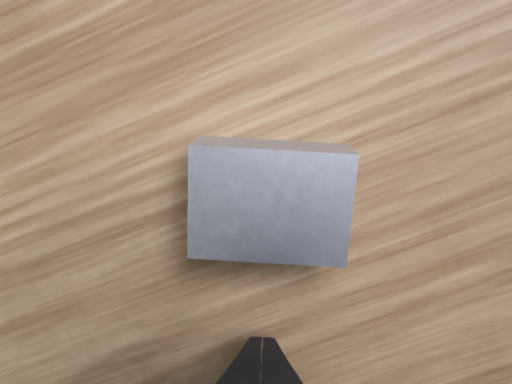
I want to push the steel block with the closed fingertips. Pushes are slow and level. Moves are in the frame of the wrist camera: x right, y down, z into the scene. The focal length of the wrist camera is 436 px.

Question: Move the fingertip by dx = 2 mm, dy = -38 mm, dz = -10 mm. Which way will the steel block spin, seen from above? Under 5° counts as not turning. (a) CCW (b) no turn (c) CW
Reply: b

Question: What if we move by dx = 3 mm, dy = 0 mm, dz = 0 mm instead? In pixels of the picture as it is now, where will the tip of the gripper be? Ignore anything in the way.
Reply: (271, 344)

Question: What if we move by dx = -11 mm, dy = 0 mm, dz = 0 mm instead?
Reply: (223, 344)

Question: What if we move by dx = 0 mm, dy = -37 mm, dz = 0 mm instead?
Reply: (262, 213)
